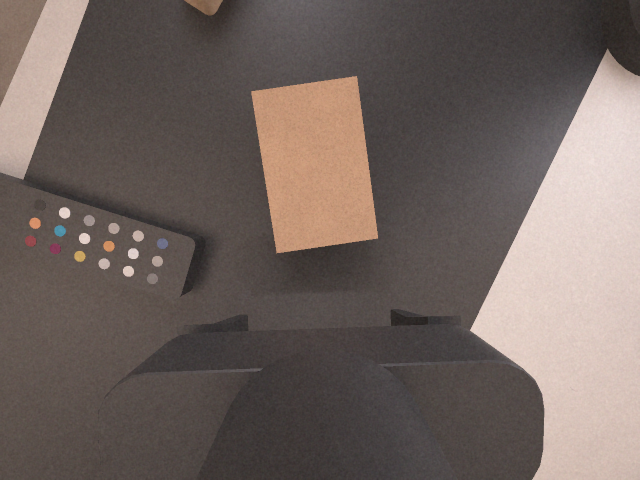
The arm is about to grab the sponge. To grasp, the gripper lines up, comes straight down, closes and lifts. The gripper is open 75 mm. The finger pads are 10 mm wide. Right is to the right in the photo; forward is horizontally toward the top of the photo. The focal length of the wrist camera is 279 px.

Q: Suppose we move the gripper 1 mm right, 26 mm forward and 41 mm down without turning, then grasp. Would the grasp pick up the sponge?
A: No.

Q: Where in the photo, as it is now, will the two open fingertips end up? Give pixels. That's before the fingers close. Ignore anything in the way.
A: (263, 262) and (376, 258)

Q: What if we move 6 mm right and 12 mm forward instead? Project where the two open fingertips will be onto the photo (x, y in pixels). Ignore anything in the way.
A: (258, 300) and (402, 295)

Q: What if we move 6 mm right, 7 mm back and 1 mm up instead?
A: (259, 337) and (402, 332)

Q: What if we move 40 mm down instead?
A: (262, 301) and (374, 297)
